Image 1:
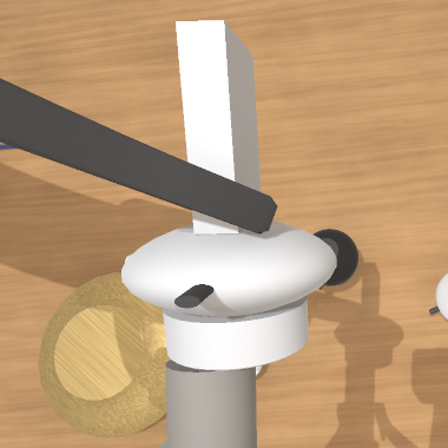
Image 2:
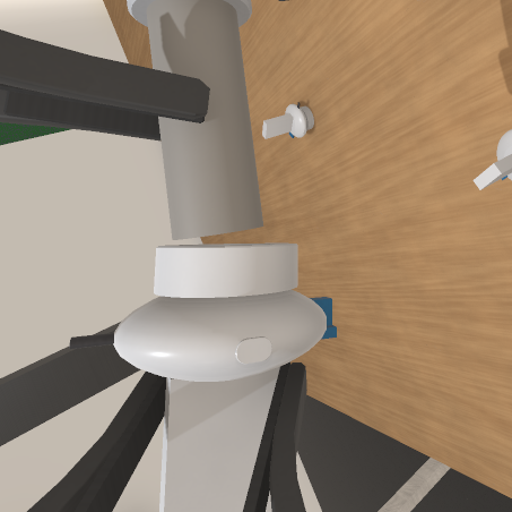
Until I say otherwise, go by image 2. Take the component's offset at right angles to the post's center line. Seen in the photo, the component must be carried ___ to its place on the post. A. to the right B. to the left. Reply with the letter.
B

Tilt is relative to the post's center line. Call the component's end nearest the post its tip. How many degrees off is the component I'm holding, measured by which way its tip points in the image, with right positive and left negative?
8°

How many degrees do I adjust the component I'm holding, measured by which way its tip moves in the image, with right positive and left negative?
-8°

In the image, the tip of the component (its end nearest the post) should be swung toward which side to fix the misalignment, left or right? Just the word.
left

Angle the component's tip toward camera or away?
toward

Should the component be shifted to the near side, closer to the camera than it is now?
Yes

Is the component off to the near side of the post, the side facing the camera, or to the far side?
far
